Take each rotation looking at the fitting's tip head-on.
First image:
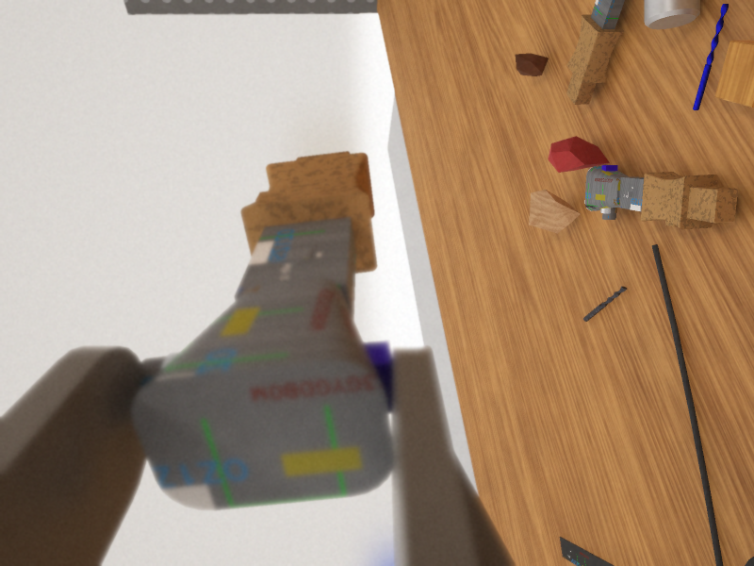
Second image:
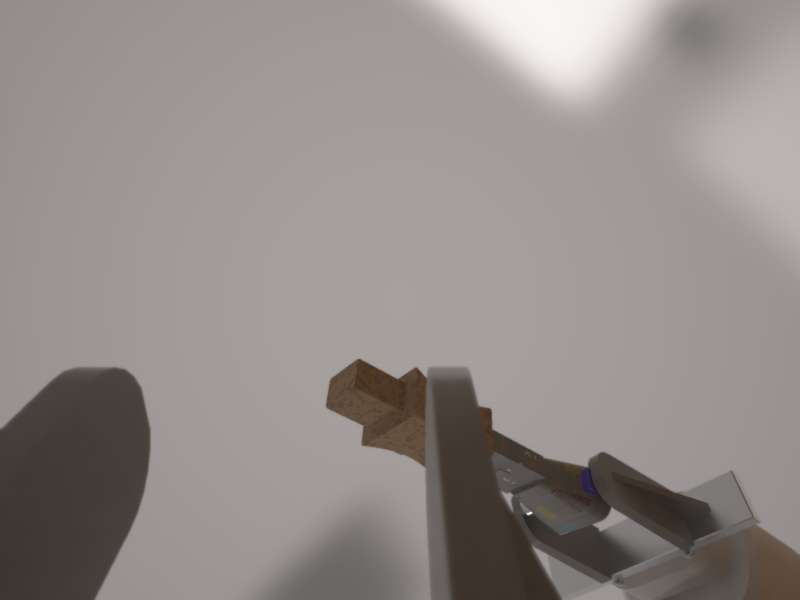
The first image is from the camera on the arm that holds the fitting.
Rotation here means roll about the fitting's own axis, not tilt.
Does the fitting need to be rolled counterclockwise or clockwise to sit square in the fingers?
Counterclockwise
